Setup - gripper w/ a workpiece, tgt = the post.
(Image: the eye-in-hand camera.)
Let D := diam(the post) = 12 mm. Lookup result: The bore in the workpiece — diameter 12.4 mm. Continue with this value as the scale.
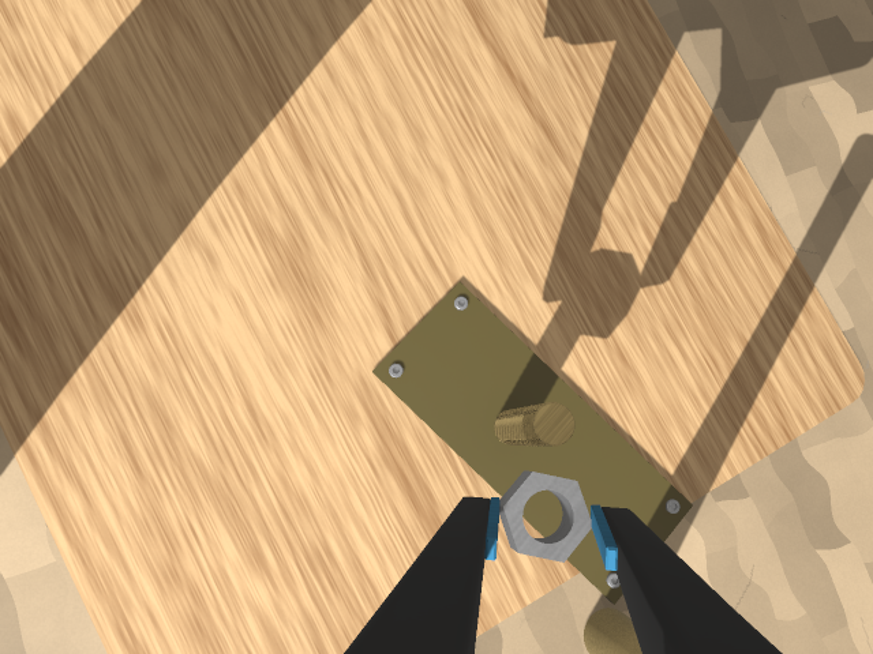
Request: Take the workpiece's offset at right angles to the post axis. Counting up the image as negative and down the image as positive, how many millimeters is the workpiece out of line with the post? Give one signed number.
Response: +23 mm
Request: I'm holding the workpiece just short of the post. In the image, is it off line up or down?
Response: down
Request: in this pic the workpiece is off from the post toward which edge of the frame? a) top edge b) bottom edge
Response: b
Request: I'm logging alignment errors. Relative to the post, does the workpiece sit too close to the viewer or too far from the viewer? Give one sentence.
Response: It sits too close to the viewer.
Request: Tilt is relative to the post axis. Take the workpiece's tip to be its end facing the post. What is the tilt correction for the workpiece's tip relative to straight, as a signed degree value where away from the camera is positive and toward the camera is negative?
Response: -3°
